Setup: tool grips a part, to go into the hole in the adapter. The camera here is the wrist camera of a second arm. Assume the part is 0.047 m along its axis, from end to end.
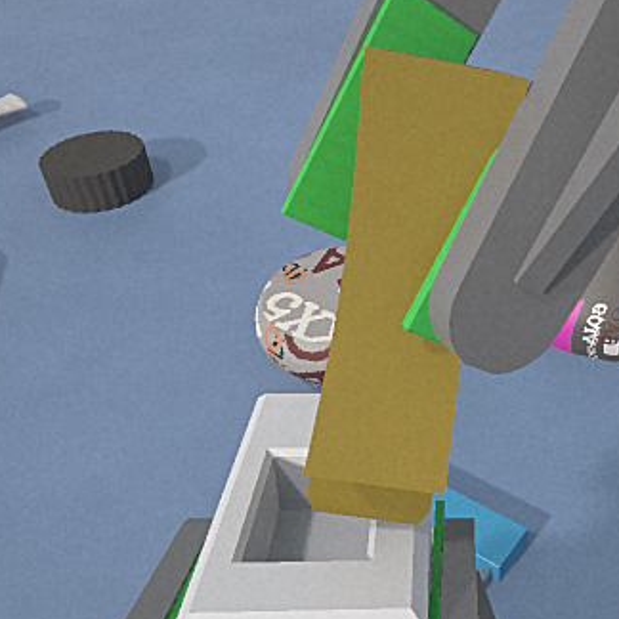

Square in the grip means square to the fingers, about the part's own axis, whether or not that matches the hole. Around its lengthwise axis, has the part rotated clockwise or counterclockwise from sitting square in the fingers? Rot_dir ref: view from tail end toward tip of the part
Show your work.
Across its tip, its midline runs from (322,474) to (417,487)
Square in the fingers, that would run from (325,486) to (412,476)
So it's rolled about 27° clockwise
Answer: Clockwise
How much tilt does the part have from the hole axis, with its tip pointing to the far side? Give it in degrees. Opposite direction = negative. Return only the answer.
-7
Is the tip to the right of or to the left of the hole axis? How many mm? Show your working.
Tip at (370,481), hole at (315,499)
Gap along the axis ≈ 2.3 mm
Pushed straight in, it lands at (371,497)
Its miss has a component of 56.1 px right
Scale that way ≈ 8.77 px/mm
Offset = 56.1 / 8.77 = 6.4 mm
Answer: Right, 6.4 mm
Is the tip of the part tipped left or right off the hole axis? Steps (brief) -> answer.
Tip at (370,481)
30 mm back along its center line: (413,227)
If it were straight, that would be at (354,235)
The difference has a component of 61.8 px right
At about 9.94 px/mm, that's 61.8 / 9.94 = 6.2 mm
Its tail end leans asin(6.2 / 30) = 12° that way, so its tip points left
Answer: Left
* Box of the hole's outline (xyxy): [239, 450, 377, 557]
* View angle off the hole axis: 51°
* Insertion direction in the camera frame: [0.00, 0.89, 0.45]
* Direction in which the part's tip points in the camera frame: [-0.18, 0.94, 0.30]
